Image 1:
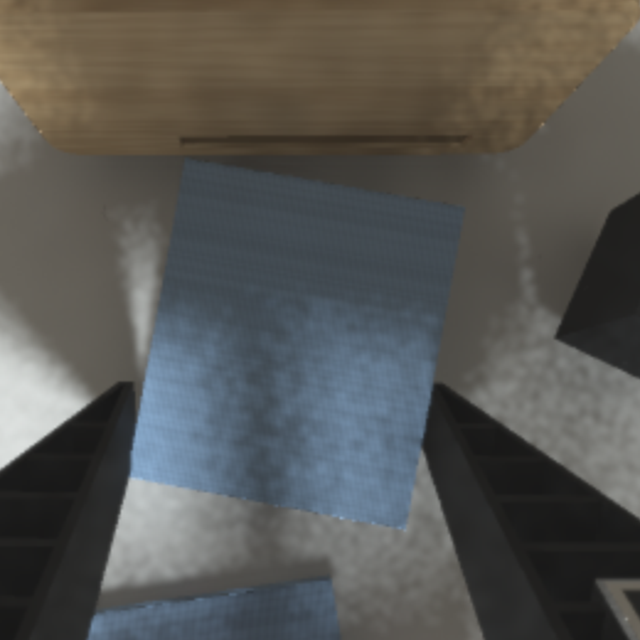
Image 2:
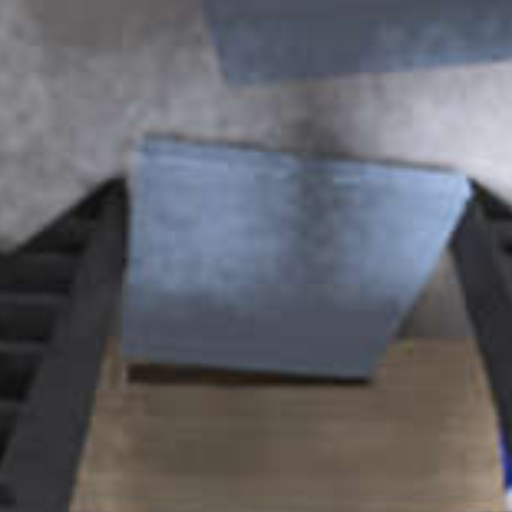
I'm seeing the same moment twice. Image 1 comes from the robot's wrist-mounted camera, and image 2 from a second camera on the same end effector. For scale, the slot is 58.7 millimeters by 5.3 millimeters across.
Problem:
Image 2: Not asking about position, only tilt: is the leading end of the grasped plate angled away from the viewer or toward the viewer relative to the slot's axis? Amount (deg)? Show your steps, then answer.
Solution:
Leading end at (247, 360)
50 mm back along its center line: (291, 227)
If it were straight, that would be at (241, 257)
The difference has a component of 30.4 px away from the viewer
At about 4.79 px/mm, that's 30.4 / 4.79 = 6.3 mm
Its rear end leans asin(6.3 / 50) = 7° that way, so its leading end points toward the viewer
Final answer: 7° toward
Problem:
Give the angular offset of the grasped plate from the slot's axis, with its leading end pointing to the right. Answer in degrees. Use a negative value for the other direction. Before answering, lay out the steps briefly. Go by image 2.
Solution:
Leading end at (247, 360)
50 mm back along its center line: (291, 227)
If it were straight, that would be at (241, 257)
The difference has a component of 51.6 px to the right
At about 5.52 px/mm, that's 51.6 / 5.52 = 9.3 mm
Its rear end leans asin(9.3 / 50) = 11° that way, so its leading end points to the left
Final answer: -11
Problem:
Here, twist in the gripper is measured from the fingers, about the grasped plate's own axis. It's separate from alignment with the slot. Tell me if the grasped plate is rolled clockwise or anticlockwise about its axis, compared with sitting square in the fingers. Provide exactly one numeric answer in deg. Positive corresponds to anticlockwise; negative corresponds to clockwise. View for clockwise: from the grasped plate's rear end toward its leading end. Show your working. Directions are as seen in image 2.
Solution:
Across its leading end, its midline runs from (121, 348) to (370, 369)
Square in the fingers, that would run from (121, 346) to (370, 371)
So it's rolled about 1° anticlockwise
Final answer: 1
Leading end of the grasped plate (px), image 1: (323, 183)
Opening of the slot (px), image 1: (323, 141)
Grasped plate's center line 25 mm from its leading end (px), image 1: (302, 302)
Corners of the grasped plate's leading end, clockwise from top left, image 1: (185, 157), (465, 206), (460, 209), (187, 161)
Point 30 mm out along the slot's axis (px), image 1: (325, 283)
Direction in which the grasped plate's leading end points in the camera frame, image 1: [0.18, -0.98, -0.01]
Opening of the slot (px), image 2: (248, 374)
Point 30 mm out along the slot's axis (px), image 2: (245, 323)
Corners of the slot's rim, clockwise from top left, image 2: (126, 361), (371, 364), (372, 384), (124, 381)
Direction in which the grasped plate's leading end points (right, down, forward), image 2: [-0.16, 0.71, 0.68]
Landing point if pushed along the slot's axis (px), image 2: (248, 374)
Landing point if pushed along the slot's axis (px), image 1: (323, 141)
